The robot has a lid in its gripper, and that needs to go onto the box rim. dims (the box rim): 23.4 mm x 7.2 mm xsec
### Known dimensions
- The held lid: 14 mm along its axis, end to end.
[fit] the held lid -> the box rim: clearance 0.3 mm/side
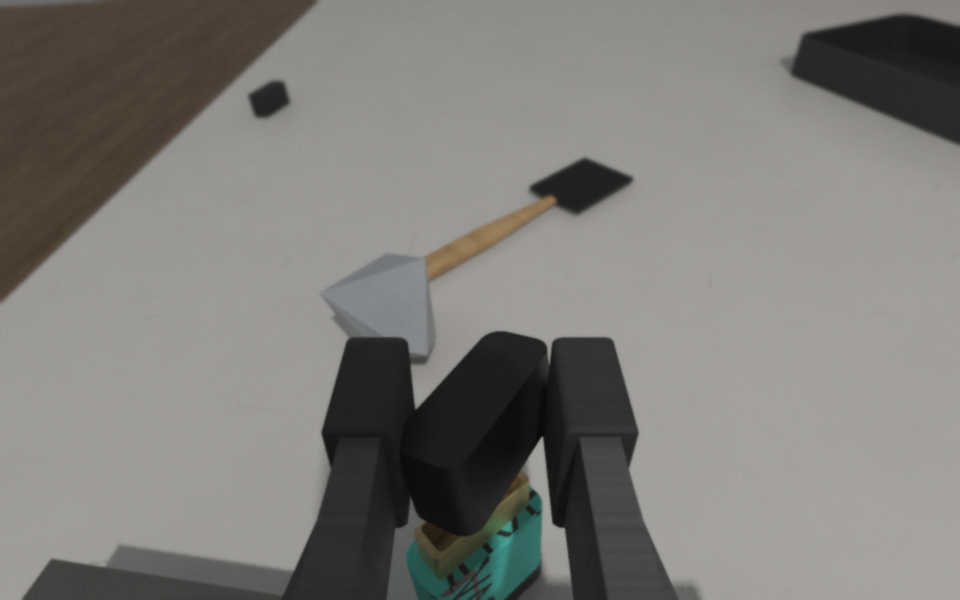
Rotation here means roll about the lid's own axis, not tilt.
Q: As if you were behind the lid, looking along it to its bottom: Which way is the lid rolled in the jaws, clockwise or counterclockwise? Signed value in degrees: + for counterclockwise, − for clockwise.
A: -32
